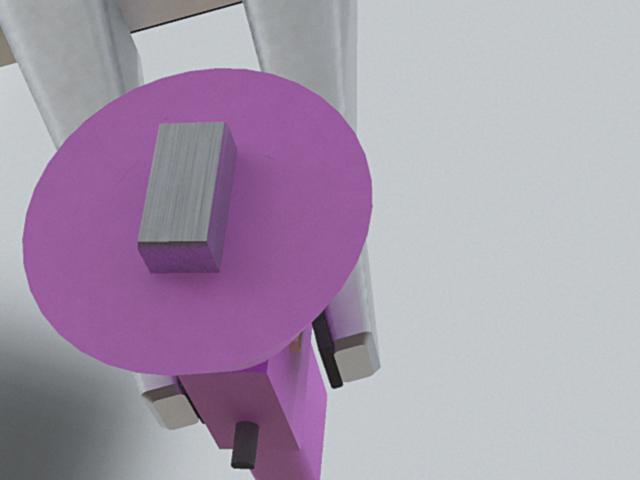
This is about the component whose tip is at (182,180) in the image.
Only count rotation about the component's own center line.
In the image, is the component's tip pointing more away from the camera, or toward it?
toward
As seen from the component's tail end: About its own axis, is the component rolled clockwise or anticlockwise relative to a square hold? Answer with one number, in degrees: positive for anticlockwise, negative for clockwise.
17
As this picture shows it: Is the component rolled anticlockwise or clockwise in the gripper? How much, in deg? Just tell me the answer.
17° clockwise
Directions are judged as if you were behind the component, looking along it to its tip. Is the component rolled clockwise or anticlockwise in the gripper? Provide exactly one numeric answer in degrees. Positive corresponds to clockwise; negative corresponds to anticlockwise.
-17
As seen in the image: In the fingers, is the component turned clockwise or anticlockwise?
clockwise
